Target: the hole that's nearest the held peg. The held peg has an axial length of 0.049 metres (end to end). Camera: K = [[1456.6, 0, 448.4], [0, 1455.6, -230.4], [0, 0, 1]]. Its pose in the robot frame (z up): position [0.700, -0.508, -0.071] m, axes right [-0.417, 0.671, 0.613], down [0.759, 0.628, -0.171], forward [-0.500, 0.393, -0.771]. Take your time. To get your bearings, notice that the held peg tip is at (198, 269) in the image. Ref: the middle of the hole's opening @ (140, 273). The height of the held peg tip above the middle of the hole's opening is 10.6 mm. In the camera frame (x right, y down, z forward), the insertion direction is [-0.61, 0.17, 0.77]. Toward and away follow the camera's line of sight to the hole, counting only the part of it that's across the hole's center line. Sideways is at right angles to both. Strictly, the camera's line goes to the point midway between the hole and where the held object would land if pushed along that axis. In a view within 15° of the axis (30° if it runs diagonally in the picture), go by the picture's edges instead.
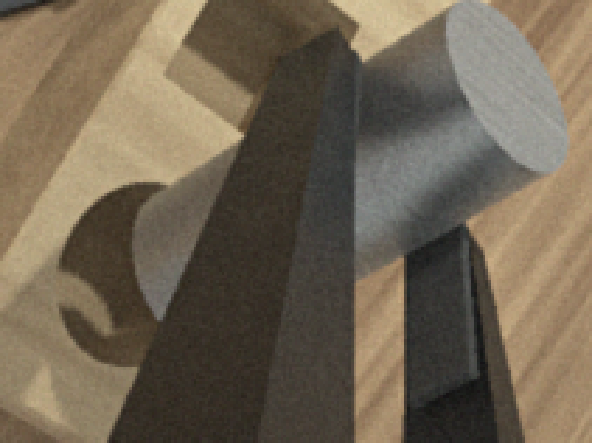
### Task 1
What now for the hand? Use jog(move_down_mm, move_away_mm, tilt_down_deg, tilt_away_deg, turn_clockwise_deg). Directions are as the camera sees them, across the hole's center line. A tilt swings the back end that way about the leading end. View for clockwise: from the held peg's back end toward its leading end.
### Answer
jog(1.8, -2.2, 31, -13, 0)
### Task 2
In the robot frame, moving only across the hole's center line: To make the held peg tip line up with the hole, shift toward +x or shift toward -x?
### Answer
+x
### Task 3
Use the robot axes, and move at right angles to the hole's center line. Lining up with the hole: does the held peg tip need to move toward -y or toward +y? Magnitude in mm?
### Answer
-y, 2 mm
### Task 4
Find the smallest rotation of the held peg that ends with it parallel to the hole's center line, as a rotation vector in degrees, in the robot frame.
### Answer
[2, 33, 0]
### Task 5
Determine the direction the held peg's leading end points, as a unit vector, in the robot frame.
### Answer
[0.55, -0.03, -0.84]
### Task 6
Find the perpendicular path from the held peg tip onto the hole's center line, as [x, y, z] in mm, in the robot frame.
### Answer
[2.4, -1.5, 0.0]
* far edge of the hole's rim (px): (215, 288)
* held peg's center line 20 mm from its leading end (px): (316, 198)
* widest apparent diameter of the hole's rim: 189 px
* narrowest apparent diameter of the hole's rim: 157 px
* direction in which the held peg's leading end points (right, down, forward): [-0.76, 0.54, 0.36]
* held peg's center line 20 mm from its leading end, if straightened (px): (283, 286)
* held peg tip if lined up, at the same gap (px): (179, 281)
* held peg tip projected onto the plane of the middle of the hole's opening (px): (158, 262)
